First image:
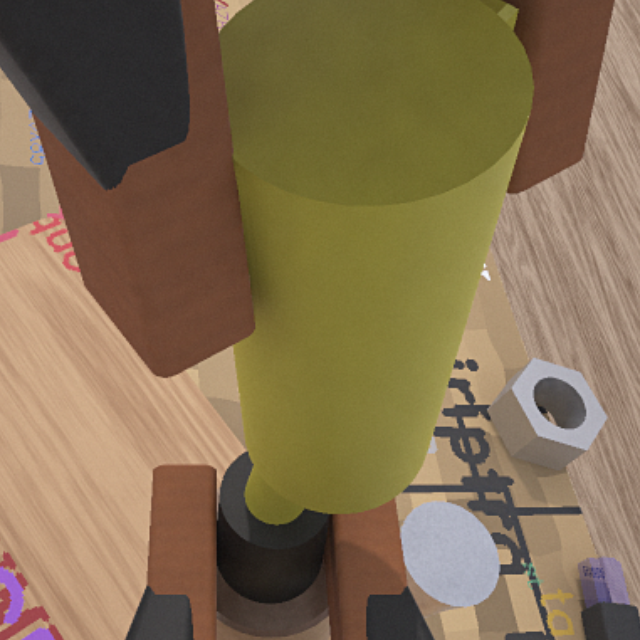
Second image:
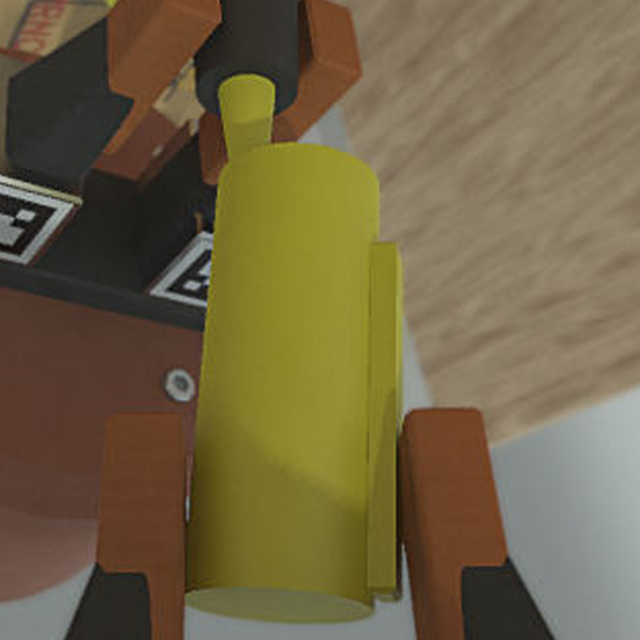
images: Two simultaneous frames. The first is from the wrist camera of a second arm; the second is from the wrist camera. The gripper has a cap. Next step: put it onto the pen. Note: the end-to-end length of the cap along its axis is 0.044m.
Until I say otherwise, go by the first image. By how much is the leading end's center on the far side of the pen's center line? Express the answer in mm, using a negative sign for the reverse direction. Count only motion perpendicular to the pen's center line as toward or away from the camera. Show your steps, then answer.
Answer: The first image: leading end at [335, 426], pen at [281, 449]
The second image: leading end at [298, 184], pen at [249, 172]
Let g be the gap along the axis, d the offset away from the first image's camera, and s the offset to the right in the first image
s ≈ 4.7 mm
In the first image it looks 2.8 mm out along the axis: 0.44 g + 0.89 d - 0.05 s = 2.8
In the second image it looks 1.4 mm out along the axis: 0.85 g - 0.36 d + 0.37 s = 1.4
Solving: g = 0.9 mm, d = 3.0 mm
Answer: 3.0

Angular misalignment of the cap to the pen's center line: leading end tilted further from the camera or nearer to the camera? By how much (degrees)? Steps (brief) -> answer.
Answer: Leading end at [335, 426]
30 mm back along its center line: [350, 238]
If it were straight, that would be at [383, 221]
The difference has a component of 21.2 px nearer to the camera
At about 11.33 px/mm, that's 21.2 / 11.33 = 1.9 mm
Its back end leans asin(1.9 / 30) = 4° that way, so its leading end points further from the camera
Answer: Further, 4°

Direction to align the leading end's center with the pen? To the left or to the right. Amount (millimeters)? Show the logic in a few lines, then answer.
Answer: Leading end at [335, 426], pen at [281, 449]
Gap along the axis ≈ 0.9 mm
Pushed straight on, it lands at [334, 431]
Its miss has a component of 49.3 px to the right
Scale that way ≈ 10.53 px/mm
Offset = 49.3 / 10.53 = 4.7 mm
Answer: Left, 4.7 mm

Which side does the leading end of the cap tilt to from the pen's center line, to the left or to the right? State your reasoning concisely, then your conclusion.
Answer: Leading end at [335, 426]
30 mm back along its center line: [350, 238]
If it were straight, that would be at [383, 221]
The difference has a component of 29.0 px to the left
At about 14.98 px/mm, that's 29.0 / 14.98 = 1.9 mm
Its back end leans asin(1.9 / 30) = 4° that way, so its leading end points to the right
Answer: Right
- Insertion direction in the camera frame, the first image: [0.00, 0.56, 0.83]
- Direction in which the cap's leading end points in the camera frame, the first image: [0.08, 0.52, 0.85]
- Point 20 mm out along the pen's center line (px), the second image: [253, 343]
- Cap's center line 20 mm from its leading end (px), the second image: [289, 354]
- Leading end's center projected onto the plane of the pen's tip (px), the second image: [298, 177]

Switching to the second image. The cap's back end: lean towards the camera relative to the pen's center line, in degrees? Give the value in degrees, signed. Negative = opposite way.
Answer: 0
